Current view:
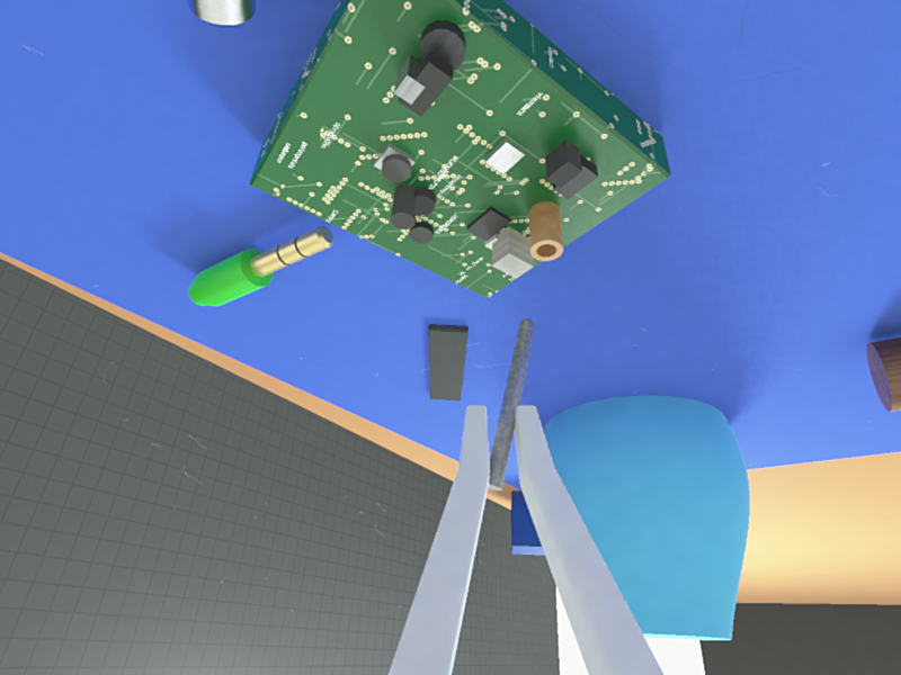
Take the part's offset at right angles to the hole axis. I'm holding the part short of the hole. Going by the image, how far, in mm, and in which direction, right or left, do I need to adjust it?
5 mm, right
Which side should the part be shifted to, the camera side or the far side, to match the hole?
The camera side, 23 mm.
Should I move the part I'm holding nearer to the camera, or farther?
I should move it nearer.
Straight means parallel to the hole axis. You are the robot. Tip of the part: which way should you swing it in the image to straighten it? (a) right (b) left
b
